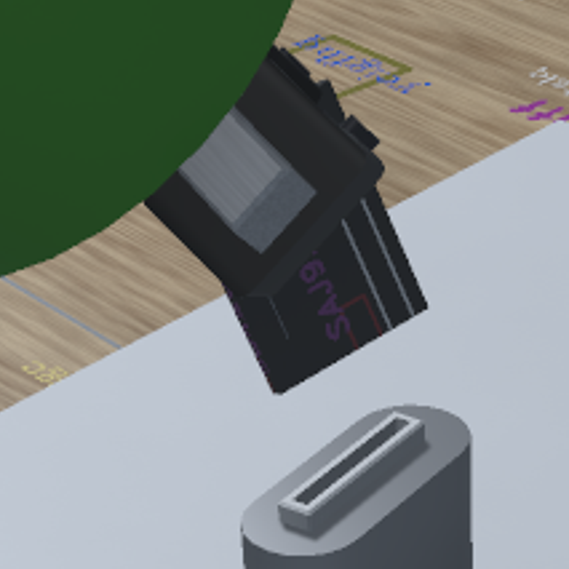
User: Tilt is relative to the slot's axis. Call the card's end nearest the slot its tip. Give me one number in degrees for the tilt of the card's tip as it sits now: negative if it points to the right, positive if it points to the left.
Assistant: -21°
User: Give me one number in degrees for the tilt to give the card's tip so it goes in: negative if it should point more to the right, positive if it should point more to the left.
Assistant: +21°
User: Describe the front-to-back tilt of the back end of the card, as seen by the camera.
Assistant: Leaning away from the camera
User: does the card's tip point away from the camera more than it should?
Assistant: no
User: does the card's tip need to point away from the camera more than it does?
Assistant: yes
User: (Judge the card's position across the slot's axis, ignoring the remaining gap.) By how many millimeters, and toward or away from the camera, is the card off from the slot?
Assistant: 1 mm away from the camera.
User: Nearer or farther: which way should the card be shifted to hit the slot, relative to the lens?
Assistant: Nearer
